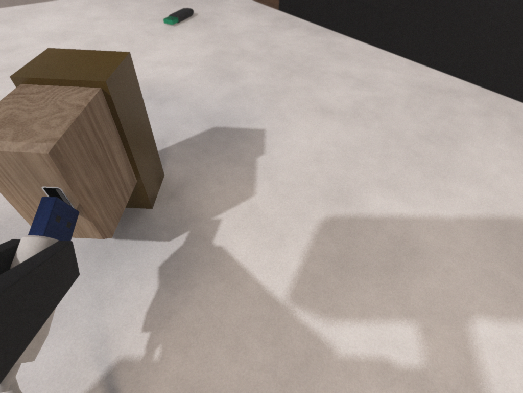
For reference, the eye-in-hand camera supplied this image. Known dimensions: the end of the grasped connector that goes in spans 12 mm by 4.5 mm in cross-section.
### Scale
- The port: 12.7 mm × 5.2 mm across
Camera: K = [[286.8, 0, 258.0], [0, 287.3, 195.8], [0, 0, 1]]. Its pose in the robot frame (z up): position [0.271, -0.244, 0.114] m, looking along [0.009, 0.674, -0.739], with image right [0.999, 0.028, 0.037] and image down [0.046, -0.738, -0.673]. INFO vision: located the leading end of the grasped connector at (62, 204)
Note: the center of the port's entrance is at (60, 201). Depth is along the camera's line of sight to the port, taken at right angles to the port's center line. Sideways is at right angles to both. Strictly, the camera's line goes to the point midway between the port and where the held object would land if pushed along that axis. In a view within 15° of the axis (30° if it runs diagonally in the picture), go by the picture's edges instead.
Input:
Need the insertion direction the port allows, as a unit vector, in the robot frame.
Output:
[0.00, 1.00, 0.00]

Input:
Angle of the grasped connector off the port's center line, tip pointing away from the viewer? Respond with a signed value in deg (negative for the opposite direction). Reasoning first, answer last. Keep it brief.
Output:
If it were straight, the grasped connector would be seen about 58° from end-on
It's seen about 72° from end-on
Its back end leans 72 - 58 = 14° away from the viewer, so its tip points toward the viewer
Final answer: -14

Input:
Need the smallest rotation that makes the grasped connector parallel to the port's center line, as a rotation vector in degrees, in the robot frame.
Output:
[-18, 0, -1]

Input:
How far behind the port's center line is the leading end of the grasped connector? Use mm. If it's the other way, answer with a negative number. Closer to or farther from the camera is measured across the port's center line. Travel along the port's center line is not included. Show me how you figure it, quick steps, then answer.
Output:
Tip at (62, 204), port at (60, 201)
Gap along the axis ≈ 2.9 mm
Pushed straight in, it lands at (66, 197)
Its miss has a component of 6.1 px toward the viewer
Scale that way ≈ 1.77 px/mm
Offset = 6.1 / 1.77 = 3.4 mm
Final answer: -3.4

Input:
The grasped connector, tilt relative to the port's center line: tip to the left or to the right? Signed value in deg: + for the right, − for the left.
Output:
-12

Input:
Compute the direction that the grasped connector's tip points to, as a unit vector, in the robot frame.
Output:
[-0.02, 0.95, 0.31]

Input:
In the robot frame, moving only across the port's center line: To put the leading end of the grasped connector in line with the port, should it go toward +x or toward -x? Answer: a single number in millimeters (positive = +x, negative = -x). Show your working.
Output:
Move to the right ≈ -0.7 mm, along [0.76, 0.00, -0.66]
Move away from the viewer ≈ 3.4 mm, along [-0.66, 0.00, -0.76]
x: -0.7 × 0.76 + 3.4 × -0.66 = -2.8 mm
Final answer: -2.8
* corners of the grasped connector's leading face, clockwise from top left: (41, 196), (57, 196), (80, 211), (66, 211)
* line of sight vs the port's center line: 58°
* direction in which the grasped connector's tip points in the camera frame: [0.02, -0.91, 0.41]
